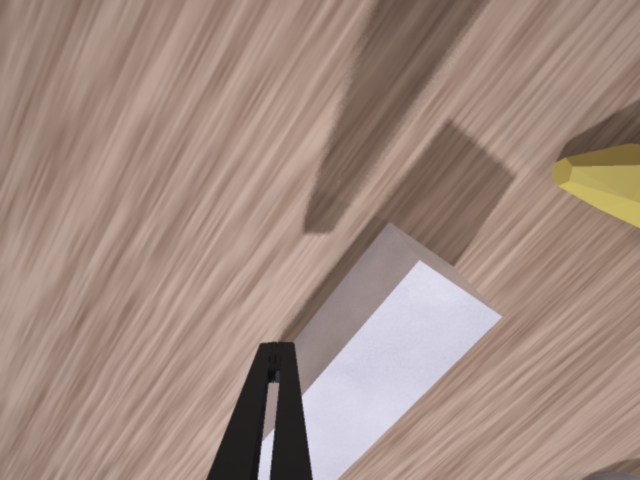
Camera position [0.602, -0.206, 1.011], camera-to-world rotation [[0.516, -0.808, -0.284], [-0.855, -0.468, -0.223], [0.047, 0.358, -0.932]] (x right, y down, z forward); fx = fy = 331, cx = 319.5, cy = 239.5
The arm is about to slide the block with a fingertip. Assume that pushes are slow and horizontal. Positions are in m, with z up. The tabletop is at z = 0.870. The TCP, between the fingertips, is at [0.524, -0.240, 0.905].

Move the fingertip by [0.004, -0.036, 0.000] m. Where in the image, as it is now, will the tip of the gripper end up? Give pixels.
[359, 375]

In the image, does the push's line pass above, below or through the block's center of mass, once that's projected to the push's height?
Above it

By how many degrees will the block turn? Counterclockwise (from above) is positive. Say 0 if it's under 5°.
-17

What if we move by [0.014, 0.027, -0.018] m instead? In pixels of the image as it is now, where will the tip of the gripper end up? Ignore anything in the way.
[240, 267]

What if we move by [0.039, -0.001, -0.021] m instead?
[328, 247]

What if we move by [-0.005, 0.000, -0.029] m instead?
[277, 314]

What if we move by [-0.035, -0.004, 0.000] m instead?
[245, 411]
